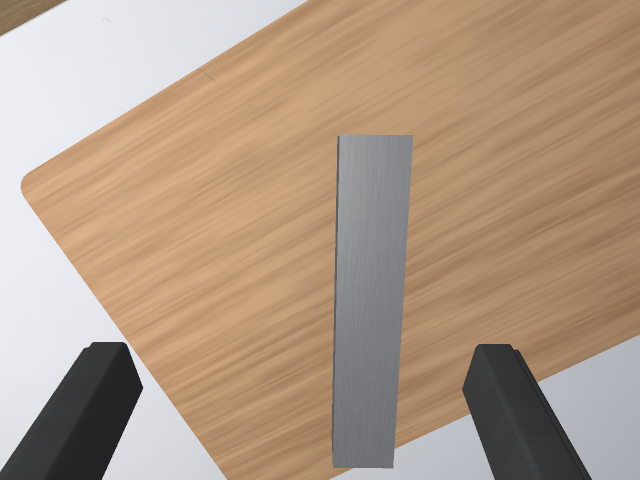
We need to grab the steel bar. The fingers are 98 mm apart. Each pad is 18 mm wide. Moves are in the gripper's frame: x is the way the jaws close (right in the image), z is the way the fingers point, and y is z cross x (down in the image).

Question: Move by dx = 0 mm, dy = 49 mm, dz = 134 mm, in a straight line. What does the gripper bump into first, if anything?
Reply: The steel bar

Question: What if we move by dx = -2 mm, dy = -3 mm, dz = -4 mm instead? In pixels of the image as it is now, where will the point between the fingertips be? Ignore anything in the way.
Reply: (293, 371)

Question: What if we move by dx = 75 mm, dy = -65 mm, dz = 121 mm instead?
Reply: (467, 66)
